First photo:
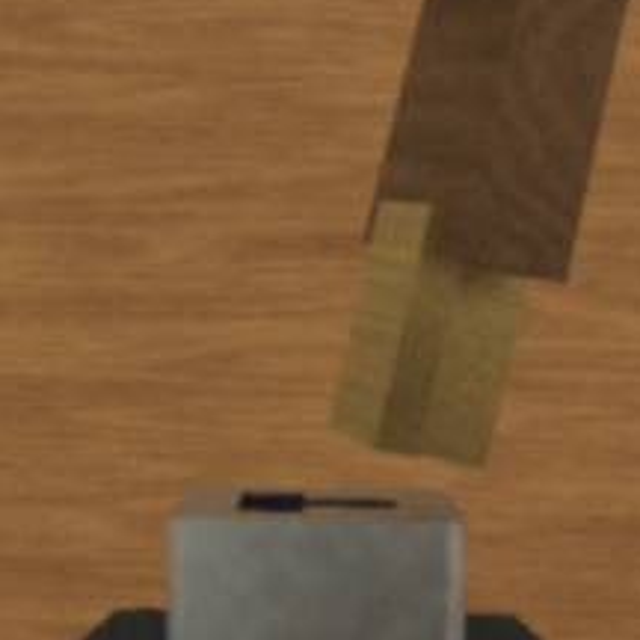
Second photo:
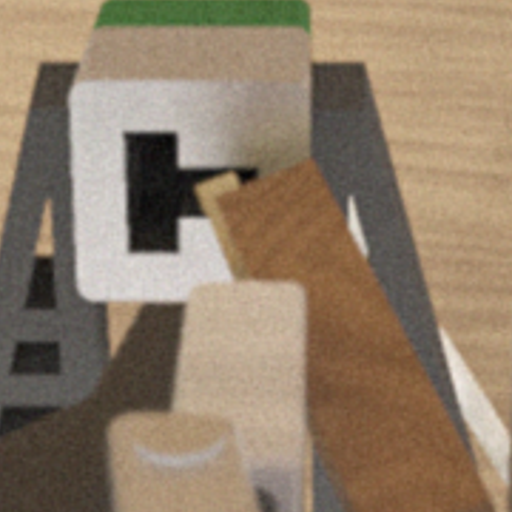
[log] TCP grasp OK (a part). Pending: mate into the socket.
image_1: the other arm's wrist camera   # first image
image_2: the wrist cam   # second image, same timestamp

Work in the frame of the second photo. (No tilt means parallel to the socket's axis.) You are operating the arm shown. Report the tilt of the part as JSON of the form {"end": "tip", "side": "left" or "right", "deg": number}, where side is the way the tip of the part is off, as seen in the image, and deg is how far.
{"end": "tip", "side": "left", "deg": 12}

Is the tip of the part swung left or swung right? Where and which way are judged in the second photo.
It's swung left.
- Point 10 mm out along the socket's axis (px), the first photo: (320, 354)
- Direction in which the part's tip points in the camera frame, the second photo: [-0.19, -0.34, 0.92]
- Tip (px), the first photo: (413, 451)
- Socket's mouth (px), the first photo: (318, 502)
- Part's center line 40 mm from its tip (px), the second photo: (391, 464)
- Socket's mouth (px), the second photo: (191, 193)

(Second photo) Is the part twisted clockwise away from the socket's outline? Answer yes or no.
No

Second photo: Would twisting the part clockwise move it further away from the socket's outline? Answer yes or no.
No
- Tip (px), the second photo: (270, 213)
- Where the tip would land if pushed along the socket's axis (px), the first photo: (412, 504)
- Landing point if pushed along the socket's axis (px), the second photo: (271, 195)
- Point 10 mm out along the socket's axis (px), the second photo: (183, 243)

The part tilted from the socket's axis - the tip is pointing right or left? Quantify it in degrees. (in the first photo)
Left, 12°

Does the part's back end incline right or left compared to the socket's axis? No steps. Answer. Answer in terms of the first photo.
Right
